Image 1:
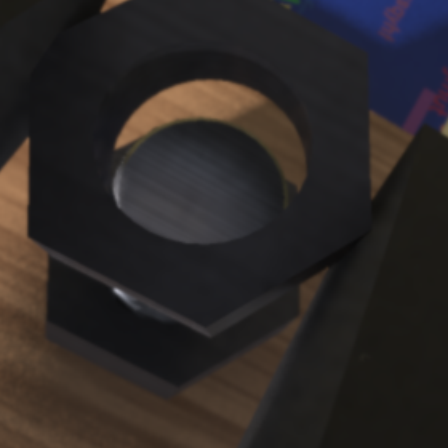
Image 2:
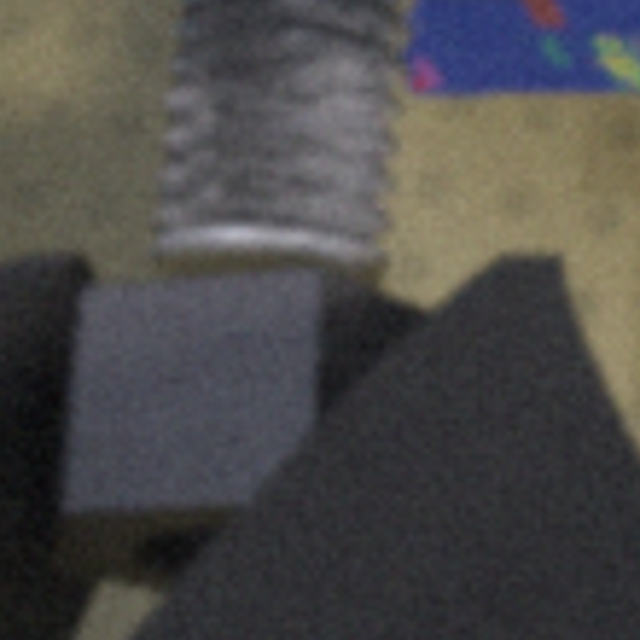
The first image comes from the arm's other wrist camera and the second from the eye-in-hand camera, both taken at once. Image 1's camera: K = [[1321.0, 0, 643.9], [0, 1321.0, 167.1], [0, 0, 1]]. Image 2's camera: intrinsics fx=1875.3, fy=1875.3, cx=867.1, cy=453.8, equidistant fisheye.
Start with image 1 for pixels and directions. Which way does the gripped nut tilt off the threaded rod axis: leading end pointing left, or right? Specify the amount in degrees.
6° right
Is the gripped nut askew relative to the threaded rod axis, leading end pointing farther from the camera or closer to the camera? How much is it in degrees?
8° farther
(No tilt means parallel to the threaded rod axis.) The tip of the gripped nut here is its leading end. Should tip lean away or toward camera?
toward
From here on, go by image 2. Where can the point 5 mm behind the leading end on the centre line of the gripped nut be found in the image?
(268, 425)
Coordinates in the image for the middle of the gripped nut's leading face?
(273, 349)
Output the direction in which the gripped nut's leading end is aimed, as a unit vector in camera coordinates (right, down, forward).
[-0.04, -0.96, 0.29]
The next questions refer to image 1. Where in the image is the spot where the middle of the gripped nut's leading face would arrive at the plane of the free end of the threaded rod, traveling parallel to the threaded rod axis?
(205, 182)
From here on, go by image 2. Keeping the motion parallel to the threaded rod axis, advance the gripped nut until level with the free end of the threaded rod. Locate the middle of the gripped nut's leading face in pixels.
(279, 279)
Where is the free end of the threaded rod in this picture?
(266, 275)
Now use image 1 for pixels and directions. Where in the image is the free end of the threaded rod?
(203, 195)
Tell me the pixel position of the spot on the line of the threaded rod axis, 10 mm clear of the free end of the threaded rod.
(216, 167)
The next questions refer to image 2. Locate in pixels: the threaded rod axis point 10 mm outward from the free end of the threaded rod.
(252, 432)
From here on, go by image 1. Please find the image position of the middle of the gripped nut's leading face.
(210, 170)
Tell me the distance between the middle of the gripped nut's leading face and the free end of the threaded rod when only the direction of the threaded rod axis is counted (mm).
4.5
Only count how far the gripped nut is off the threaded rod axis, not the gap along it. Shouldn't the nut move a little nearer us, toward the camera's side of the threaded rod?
Yes
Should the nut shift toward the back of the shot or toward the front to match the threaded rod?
Toward the front
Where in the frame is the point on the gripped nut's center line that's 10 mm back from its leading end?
(206, 149)
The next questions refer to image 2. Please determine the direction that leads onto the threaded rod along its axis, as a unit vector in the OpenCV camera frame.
[0.03, -0.99, 0.14]
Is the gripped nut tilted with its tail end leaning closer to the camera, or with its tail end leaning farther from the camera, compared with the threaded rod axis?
Closer
